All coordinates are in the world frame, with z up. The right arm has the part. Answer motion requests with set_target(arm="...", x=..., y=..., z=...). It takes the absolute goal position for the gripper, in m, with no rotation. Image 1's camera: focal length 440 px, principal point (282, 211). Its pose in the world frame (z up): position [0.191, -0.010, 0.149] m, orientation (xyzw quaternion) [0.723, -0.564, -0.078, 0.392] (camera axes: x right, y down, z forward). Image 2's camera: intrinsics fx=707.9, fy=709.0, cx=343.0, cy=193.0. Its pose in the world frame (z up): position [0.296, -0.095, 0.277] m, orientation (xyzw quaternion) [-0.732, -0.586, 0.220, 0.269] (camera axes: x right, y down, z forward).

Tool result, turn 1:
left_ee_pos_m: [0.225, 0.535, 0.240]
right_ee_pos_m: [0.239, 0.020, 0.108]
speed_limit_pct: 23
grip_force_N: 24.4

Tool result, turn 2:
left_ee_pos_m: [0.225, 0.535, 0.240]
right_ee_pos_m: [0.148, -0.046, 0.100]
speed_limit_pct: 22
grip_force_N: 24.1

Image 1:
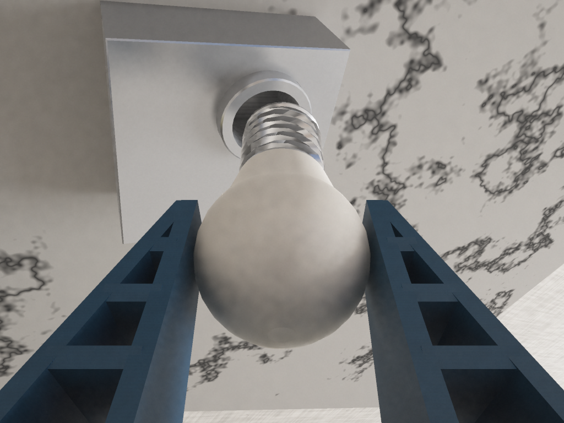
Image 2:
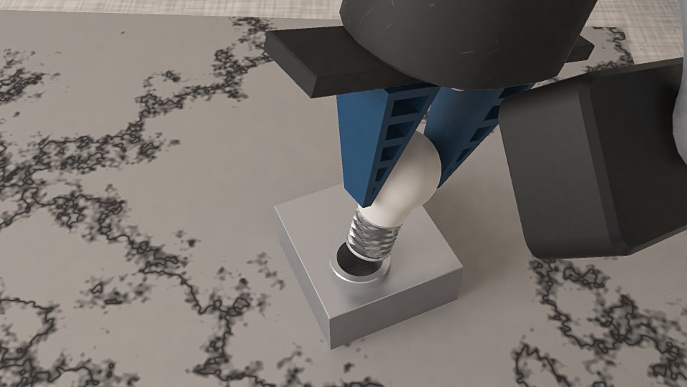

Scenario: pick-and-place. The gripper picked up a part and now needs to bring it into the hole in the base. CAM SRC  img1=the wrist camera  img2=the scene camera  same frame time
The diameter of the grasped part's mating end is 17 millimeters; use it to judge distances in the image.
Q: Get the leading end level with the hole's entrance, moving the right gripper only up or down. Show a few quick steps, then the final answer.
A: Now at [0.148, -0.046, 0.100]
Move by [0.000, 0.000, -0.011]
x: 0.148 + 0.000 = 0.148
y: -0.046 + 0.000 = -0.046
z: 0.100 - 0.011 = 0.089
Answer: set_target(arm="right", x=0.148, y=-0.046, z=0.089)
